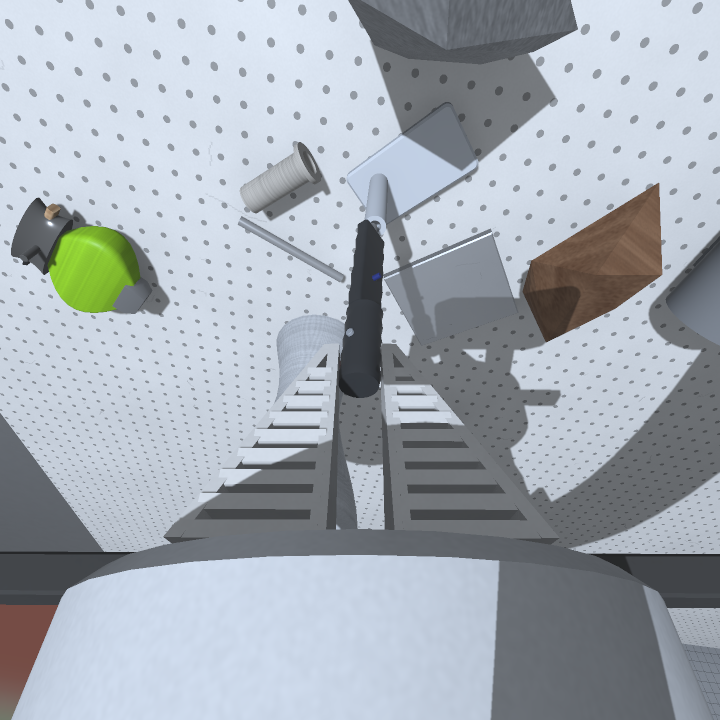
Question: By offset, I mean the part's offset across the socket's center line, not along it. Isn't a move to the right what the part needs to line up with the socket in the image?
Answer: Yes
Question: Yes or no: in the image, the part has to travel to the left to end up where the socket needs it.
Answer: No
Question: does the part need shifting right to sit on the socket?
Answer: yes
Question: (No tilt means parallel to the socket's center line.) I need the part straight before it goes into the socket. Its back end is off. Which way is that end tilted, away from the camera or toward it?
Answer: Away from the camera.
